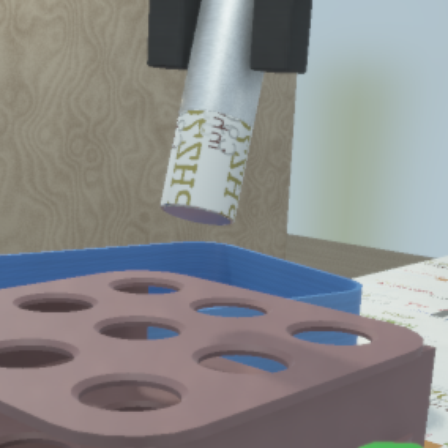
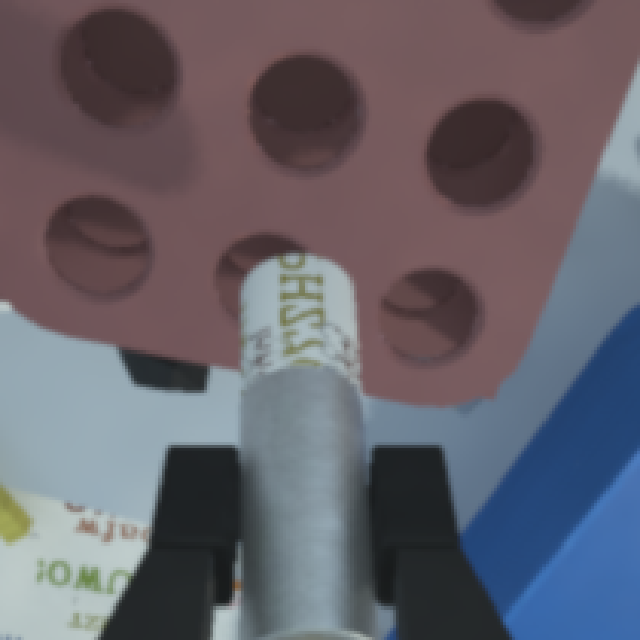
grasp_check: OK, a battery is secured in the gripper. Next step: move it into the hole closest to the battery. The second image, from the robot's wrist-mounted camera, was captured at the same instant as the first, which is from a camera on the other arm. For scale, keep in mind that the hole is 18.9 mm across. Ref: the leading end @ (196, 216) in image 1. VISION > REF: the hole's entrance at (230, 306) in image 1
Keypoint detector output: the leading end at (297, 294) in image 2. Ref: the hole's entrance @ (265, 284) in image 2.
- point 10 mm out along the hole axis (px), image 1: (232, 268)
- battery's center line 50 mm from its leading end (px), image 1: (237, 14)
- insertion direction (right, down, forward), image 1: [-0.03, 0.95, 0.32]
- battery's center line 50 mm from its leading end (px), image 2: (306, 561)
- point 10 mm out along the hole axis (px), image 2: (264, 307)
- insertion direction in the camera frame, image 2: [-0.01, -0.57, 0.82]
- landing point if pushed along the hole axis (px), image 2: (297, 240)
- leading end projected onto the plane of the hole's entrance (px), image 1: (193, 309)

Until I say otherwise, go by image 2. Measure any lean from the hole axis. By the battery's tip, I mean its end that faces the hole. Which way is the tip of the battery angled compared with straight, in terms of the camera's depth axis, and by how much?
Toward the camera, 21°

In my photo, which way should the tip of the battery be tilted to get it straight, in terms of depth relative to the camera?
Away from the camera

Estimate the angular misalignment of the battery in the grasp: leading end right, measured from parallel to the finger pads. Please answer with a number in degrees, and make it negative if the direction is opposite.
-2

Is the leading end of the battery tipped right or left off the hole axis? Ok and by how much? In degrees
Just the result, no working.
left, 2°

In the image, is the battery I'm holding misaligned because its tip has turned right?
No

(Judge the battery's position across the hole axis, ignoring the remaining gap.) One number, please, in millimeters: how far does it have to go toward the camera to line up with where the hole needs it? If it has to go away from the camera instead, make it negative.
-8.8 mm

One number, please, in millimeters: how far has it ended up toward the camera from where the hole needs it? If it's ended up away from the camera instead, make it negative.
+8.8 mm

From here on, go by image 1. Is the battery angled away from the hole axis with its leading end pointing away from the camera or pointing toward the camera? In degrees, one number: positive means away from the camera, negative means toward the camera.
-19

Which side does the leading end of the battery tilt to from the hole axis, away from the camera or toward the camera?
toward

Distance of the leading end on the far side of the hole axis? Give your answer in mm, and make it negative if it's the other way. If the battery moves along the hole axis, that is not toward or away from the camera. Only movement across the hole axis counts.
-4.6
